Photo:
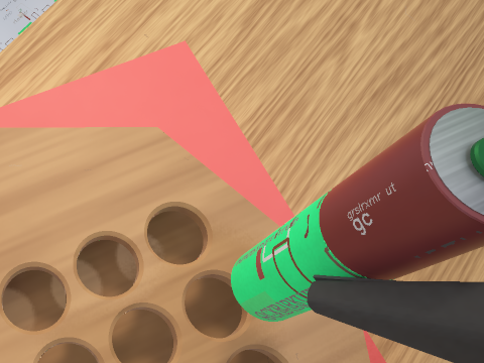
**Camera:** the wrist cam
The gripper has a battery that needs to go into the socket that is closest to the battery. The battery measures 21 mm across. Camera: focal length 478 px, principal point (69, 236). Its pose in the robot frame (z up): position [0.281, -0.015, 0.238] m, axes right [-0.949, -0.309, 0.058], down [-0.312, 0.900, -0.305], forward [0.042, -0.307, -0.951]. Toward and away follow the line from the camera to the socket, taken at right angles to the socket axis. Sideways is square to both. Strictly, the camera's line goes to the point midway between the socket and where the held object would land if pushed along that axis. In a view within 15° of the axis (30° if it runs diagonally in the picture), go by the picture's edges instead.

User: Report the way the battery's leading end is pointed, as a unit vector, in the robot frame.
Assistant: [0.01, 0.05, -1.00]
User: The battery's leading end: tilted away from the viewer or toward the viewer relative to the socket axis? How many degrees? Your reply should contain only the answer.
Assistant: Toward, 3 degrees
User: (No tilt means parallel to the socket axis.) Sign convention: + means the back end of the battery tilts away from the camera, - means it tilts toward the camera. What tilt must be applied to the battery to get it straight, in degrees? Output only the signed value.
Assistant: -3
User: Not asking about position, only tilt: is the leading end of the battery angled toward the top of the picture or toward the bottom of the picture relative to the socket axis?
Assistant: Down
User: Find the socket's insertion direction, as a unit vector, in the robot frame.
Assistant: [0.00, 0.00, -1.00]
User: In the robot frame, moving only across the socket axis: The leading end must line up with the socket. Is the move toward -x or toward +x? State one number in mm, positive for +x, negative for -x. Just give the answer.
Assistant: 4.3
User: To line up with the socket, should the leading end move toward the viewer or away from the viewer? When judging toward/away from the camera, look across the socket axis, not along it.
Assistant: Toward
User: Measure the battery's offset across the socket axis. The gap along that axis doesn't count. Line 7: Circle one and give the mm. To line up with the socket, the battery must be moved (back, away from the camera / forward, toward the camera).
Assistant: Forward, toward the camera, 5.1 mm
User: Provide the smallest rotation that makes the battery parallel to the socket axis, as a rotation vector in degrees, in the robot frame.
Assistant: [-3, 1, 0]
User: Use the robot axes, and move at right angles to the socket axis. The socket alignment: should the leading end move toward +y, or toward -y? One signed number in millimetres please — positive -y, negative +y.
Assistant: -2.8
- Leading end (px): (266, 284)
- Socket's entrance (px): (217, 305)
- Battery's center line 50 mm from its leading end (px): (394, 215)
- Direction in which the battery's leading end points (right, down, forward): [-0.08, 0.35, 0.93]
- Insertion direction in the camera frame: [-0.06, 0.30, 0.95]
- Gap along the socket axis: 25.7 mm
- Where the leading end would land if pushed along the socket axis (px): (231, 301)
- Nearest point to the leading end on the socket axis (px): (249, 289)
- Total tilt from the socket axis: 3 degrees
